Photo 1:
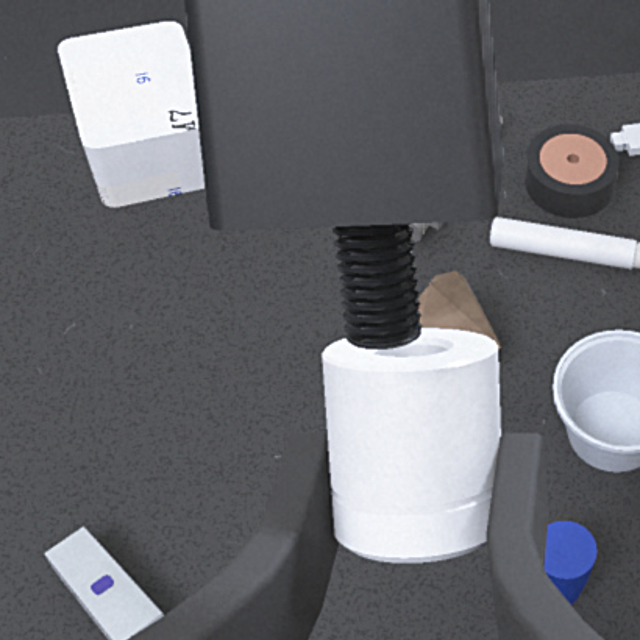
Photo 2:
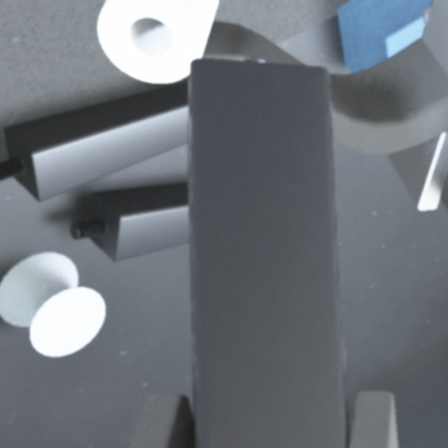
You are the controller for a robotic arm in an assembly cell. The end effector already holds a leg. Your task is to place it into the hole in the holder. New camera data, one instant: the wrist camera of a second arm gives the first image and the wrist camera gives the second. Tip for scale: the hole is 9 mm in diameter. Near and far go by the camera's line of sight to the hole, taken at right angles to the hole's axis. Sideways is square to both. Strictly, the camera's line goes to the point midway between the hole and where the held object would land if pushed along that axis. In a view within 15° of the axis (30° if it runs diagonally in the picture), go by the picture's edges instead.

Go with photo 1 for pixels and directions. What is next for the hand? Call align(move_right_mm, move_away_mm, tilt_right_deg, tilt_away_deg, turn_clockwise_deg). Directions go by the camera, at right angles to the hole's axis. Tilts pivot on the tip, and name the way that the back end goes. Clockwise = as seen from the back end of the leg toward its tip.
align(2.8, 21.7, 2, 8, 0)
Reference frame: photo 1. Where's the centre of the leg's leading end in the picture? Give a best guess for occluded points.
[384, 336]
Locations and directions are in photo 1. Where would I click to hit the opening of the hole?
[410, 346]
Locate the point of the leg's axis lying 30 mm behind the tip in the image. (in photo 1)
[354, 36]
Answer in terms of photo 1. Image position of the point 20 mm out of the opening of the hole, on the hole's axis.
[401, 179]
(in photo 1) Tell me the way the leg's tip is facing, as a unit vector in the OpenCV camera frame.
[0.02, 0.92, 0.39]
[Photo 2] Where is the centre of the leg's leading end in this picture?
[255, 73]
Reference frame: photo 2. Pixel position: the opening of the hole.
[150, 38]
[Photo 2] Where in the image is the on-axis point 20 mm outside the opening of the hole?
[129, 93]
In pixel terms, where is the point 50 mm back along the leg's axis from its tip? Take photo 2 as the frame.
[261, 241]
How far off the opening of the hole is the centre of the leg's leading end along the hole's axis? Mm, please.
6.2 mm
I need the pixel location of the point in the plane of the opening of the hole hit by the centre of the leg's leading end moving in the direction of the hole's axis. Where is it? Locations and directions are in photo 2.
[259, 56]
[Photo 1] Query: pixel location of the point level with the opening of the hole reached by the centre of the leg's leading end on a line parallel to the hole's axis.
[387, 395]
